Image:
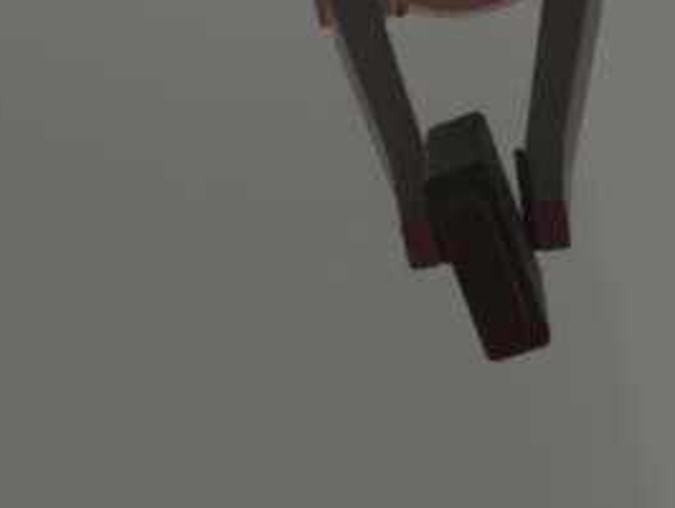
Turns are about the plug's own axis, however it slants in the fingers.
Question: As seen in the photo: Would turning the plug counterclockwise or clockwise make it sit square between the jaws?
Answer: Clockwise
